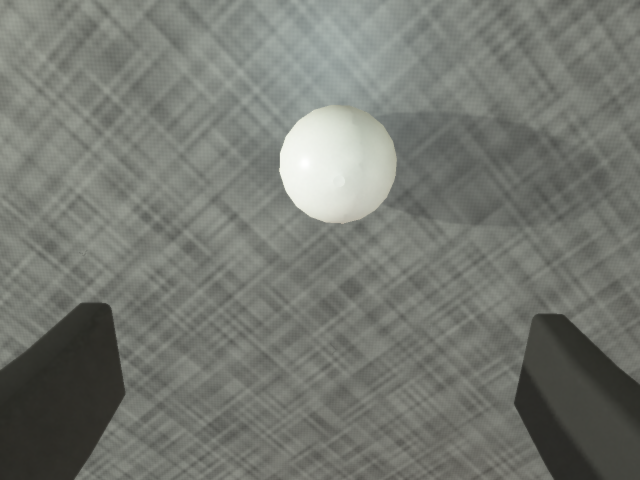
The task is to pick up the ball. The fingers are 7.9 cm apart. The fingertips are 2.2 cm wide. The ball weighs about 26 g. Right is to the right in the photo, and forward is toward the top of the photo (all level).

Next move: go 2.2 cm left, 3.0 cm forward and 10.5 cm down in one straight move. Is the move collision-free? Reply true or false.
false
